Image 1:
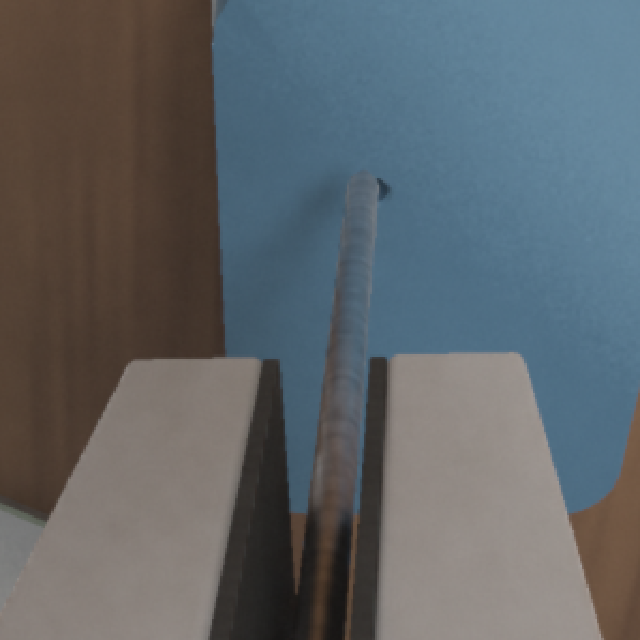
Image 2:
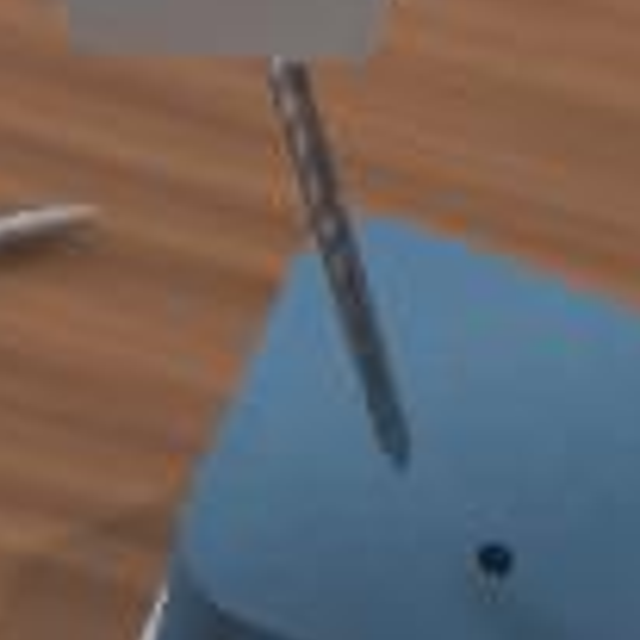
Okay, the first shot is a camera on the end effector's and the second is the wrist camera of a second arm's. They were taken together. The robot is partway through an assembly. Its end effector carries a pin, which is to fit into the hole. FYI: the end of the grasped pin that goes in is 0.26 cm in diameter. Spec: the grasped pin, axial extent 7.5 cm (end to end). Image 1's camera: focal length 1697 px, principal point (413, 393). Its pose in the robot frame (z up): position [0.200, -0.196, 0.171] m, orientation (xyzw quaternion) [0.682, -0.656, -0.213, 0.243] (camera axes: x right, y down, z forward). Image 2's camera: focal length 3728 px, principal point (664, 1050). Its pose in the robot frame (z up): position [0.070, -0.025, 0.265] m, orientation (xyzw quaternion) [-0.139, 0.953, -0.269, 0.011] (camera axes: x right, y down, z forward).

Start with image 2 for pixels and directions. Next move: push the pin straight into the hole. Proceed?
Not yet. Tilt the pin's back end 21° right, pivoting on its tip. Shift the pin 8.8 mm right. Then slide it straight in.

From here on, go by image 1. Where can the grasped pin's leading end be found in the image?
(364, 170)

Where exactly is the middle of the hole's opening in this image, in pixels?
(372, 192)

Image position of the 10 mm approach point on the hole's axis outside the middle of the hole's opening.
(372, 269)

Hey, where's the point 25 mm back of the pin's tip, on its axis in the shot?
(352, 291)

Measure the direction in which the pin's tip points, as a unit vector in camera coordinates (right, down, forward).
[0.01, -0.46, 0.89]

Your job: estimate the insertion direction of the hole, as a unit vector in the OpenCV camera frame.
[-0.02, -0.75, 0.66]

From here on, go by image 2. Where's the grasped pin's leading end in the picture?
(404, 473)

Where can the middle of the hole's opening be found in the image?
(498, 558)

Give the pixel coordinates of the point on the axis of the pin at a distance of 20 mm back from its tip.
(351, 292)

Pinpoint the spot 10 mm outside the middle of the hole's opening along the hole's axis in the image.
(524, 483)

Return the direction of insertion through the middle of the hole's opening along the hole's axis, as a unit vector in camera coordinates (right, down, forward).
[-0.23, 0.46, 0.86]

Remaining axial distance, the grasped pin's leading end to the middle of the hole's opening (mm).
7.1 mm

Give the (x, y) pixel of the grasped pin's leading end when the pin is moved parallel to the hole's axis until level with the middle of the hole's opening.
(388, 528)

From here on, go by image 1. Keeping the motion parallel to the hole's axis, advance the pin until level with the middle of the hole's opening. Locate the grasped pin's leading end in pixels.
(364, 117)

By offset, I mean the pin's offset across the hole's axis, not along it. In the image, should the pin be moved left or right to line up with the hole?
Right

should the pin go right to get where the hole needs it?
yes
